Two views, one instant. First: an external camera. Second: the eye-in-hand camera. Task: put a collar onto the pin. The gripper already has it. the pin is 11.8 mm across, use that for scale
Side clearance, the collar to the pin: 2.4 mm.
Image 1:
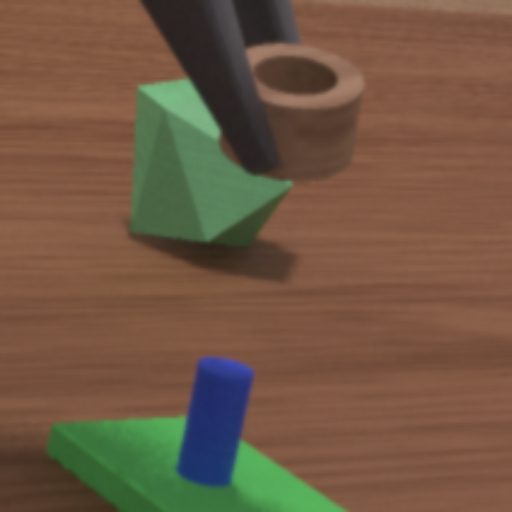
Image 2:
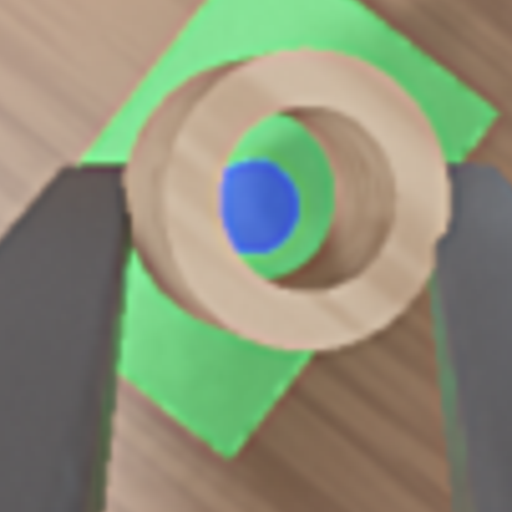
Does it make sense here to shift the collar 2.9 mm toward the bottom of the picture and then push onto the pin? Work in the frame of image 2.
No. Swing the collar's rear end 17° to the left, pivoting on its leading end. Then make that move, and slide it straight on.
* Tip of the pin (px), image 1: x=226, y=367
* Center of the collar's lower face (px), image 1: x=285, y=148
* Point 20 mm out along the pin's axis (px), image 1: x=244, y=277
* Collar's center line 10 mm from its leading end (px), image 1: x=291, y=105
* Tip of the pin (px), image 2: x=252, y=207
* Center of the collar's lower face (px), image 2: x=255, y=194
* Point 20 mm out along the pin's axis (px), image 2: x=250, y=213
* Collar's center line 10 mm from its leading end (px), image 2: x=286, y=197
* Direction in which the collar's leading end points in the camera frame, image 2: [-0.30, 0.07, 0.95]
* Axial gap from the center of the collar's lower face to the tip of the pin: 48.9 mm
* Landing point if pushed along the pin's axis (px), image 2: x=260, y=184
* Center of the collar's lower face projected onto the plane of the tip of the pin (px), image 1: x=238, y=373
